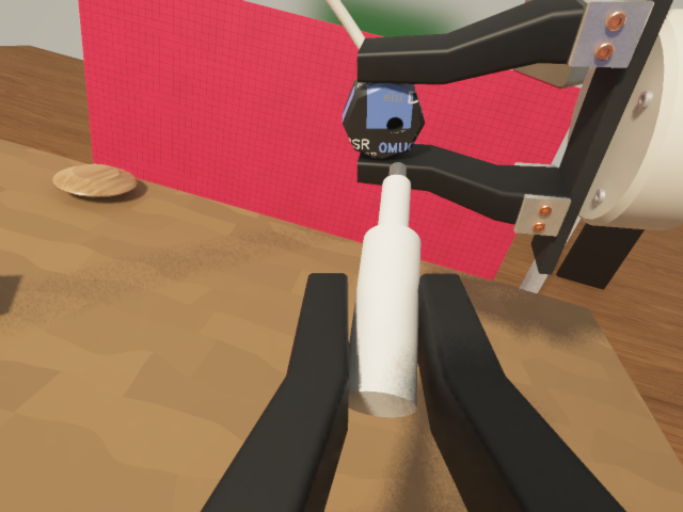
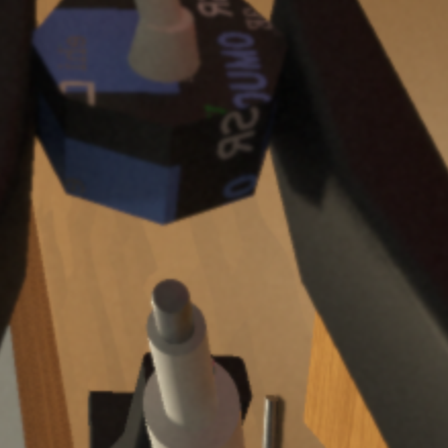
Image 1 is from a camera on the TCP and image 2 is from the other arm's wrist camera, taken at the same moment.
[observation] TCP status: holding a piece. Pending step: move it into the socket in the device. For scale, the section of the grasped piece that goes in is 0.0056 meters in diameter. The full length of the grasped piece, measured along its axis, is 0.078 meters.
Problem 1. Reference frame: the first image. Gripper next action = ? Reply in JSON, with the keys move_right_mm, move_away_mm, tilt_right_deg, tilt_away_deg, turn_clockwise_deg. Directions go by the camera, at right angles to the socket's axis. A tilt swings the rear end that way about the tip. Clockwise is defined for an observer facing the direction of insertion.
{"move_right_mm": 0.7, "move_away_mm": -3.6, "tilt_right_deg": 7, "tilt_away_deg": -10, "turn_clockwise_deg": 0}
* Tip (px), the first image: [398, 168]
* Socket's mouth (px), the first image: [394, 125]
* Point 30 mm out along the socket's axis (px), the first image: [399, 164]
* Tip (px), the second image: [170, 295]
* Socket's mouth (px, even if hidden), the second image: [155, 163]
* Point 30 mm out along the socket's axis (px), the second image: [143, 313]
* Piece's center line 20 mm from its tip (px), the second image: [183, 365]
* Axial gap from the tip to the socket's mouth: 25.9 mm
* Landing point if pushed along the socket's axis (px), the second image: [184, 163]
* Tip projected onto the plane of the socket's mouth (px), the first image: [394, 134]

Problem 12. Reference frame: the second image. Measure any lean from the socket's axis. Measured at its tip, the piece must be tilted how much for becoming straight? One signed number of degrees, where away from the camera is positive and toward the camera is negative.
+7°

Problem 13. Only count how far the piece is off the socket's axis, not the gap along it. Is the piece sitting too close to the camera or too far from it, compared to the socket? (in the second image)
Too far

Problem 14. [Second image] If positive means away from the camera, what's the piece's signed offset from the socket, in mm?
+0.6 mm
